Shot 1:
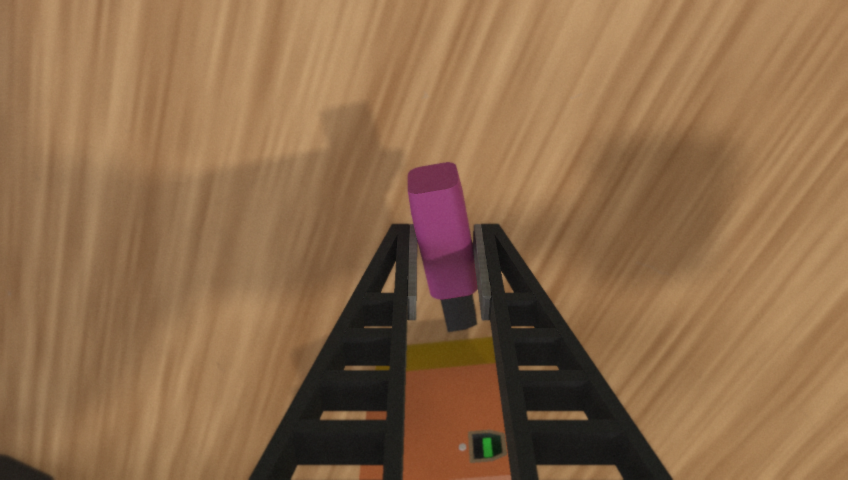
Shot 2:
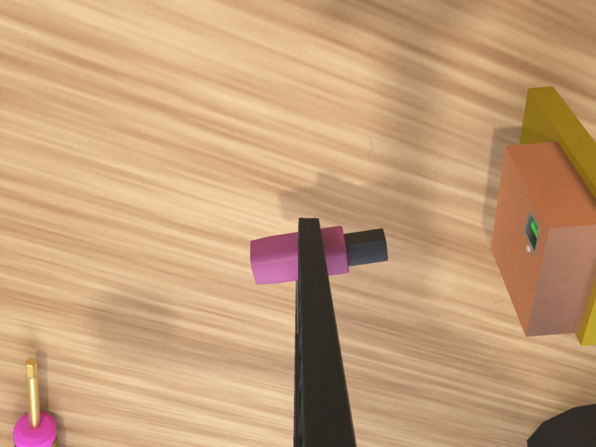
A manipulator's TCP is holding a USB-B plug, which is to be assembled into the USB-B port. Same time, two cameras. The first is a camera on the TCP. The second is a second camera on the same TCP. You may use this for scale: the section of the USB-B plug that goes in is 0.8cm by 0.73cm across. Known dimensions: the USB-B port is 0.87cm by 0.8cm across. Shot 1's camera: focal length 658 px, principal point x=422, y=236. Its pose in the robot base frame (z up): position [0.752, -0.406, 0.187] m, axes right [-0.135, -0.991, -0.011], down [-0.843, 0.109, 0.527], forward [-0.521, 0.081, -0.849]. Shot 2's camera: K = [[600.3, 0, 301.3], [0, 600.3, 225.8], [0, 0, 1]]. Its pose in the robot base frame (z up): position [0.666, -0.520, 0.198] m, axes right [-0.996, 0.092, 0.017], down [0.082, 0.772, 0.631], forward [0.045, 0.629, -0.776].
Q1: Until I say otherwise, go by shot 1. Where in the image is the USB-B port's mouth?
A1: x=487, y=445
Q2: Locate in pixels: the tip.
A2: x=461, y=319
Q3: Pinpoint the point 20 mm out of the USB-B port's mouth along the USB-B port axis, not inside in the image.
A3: x=480, y=392
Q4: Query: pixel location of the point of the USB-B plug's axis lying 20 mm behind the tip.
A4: x=448, y=254
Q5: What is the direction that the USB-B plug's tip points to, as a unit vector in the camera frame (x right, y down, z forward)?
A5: [0.19, 0.81, 0.55]
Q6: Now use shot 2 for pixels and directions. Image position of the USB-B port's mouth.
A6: x=532, y=230
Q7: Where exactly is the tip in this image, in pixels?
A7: x=385, y=243
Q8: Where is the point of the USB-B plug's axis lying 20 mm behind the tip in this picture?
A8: x=319, y=252
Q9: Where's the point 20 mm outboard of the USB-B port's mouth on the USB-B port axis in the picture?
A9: x=463, y=236
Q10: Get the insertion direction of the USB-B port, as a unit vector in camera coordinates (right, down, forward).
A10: [1.00, -0.08, -0.05]
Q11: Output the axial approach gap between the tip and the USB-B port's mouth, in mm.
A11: 42.4
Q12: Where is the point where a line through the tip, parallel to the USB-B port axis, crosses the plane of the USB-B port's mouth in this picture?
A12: x=528, y=231
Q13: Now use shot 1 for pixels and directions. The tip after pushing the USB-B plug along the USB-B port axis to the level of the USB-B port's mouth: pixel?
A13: x=477, y=438
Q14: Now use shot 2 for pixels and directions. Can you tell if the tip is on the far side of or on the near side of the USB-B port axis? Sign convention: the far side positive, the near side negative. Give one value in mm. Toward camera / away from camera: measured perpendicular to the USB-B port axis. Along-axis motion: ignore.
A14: 3.6
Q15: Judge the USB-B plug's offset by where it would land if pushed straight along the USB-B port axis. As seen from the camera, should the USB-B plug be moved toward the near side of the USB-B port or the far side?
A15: near
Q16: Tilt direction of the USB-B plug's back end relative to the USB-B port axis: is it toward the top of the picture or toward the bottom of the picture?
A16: down
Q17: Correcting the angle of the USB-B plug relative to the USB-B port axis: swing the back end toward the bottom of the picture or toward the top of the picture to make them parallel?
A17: up
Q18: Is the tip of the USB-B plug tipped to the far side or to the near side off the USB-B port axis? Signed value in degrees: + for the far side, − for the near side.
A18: 0
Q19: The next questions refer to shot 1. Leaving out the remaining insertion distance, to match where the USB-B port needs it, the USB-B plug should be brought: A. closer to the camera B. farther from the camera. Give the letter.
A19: A
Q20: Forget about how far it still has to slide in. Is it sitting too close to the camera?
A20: No
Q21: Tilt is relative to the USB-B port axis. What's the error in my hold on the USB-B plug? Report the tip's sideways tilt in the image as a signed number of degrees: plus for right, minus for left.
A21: 3°
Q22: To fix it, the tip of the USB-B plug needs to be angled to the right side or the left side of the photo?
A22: It needs to be angled to the left side.
